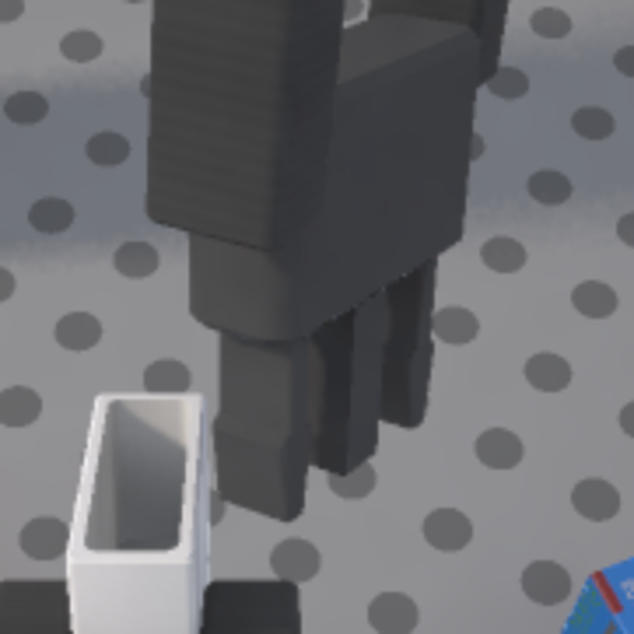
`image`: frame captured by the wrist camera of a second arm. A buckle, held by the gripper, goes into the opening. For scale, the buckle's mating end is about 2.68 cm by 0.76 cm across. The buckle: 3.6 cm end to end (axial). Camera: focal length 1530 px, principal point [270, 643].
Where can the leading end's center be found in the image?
[326, 457]

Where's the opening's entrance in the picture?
[141, 469]

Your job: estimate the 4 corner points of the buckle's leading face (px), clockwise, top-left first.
[216, 498], [358, 399], [426, 420], [288, 524]

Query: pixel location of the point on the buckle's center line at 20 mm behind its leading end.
[335, 247]

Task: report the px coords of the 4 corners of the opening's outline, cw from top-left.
[108, 398], [191, 398], [178, 551], [81, 551]

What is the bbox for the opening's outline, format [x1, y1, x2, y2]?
[81, 398, 191, 551]

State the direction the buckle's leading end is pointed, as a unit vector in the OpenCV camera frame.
[-0.02, 0.82, 0.57]

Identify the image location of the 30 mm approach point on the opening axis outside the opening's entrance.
[122, 151]

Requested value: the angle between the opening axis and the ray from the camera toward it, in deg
59.3

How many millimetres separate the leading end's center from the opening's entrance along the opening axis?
1.9 mm

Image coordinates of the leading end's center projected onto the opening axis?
[140, 451]

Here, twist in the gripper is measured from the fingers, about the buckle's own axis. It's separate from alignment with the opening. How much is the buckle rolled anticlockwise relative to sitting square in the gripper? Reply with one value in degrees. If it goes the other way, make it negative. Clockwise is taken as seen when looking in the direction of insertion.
-9.2

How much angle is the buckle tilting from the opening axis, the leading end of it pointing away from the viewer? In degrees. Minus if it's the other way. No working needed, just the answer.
-2.3

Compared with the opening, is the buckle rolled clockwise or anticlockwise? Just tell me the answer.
Clockwise

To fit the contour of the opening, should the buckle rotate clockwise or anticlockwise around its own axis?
Anticlockwise

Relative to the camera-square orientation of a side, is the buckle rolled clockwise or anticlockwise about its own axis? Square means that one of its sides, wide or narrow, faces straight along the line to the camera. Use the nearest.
Clockwise

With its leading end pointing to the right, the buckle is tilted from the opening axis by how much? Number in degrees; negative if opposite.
-1.0

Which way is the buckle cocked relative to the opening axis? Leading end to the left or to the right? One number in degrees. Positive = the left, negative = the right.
1.0

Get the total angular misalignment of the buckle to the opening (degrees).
2.5
